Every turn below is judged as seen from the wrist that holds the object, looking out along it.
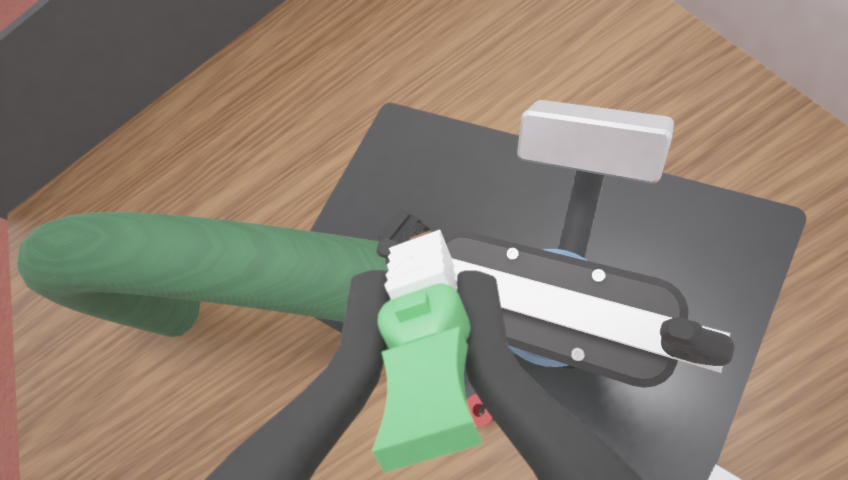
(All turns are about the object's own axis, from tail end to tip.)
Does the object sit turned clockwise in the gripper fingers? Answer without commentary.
No
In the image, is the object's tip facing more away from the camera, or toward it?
Away
